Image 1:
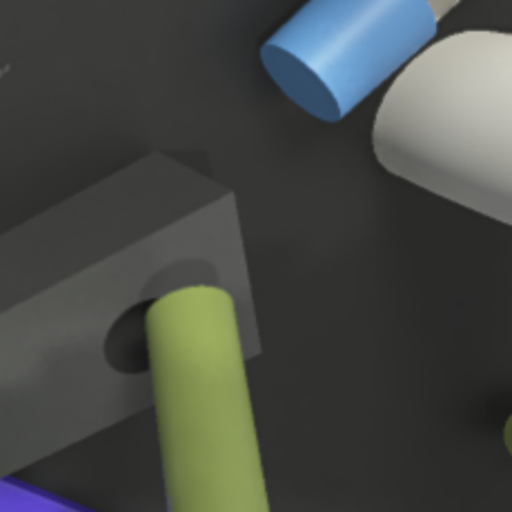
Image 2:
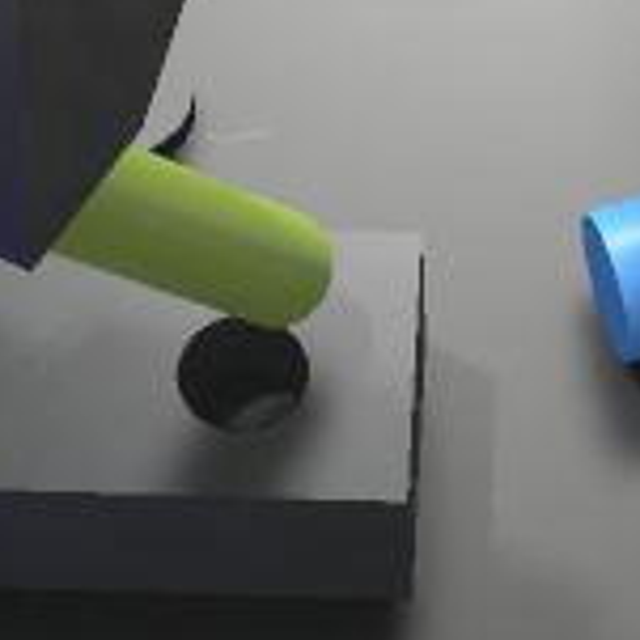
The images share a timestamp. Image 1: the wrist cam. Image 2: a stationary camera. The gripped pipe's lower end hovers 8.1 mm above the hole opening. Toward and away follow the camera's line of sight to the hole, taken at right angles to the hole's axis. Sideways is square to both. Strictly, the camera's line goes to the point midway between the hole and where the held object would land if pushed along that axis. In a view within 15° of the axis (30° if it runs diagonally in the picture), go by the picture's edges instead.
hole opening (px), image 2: (243, 372)
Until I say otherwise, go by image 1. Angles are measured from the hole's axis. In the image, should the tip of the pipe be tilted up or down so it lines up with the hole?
down
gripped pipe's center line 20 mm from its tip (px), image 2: (168, 227)
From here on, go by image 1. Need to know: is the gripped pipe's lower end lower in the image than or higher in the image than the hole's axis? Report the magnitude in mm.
5.6 mm higher
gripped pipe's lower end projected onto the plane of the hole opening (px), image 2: (284, 313)
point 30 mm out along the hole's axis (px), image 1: (266, 442)
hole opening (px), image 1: (144, 337)
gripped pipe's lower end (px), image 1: (188, 313)
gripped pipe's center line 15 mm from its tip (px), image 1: (202, 407)
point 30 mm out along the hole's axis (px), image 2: (221, 203)
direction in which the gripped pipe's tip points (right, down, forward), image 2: [0.36, 0.18, 0.92]
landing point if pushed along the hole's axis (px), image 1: (158, 290)
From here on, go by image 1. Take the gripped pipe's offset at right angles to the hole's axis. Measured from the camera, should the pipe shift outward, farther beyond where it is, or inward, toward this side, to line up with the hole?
Outward
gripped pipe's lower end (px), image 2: (280, 269)
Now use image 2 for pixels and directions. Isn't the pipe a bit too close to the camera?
No
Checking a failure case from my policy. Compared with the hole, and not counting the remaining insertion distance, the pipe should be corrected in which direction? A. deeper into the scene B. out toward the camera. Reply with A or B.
B
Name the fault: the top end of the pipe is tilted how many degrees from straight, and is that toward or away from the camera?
15 degrees toward the camera
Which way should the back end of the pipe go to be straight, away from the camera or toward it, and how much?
Away from the camera, 15 degrees.
